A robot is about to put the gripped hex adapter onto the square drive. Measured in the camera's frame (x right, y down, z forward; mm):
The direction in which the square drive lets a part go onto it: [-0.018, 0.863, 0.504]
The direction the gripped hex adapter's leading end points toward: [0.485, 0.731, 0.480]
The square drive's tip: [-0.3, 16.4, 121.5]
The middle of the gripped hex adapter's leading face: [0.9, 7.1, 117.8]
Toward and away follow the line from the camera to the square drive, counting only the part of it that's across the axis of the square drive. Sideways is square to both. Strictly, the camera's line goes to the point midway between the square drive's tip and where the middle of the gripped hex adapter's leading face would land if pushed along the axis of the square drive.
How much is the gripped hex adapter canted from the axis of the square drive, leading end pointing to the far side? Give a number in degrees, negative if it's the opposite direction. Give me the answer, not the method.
4
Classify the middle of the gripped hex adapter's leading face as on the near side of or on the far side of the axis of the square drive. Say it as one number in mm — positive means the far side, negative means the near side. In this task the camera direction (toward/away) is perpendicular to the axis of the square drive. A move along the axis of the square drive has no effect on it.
1.5
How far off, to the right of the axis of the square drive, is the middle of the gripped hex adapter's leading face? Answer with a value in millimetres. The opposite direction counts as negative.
1.0
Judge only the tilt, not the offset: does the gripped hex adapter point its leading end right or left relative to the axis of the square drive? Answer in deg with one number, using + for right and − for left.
30
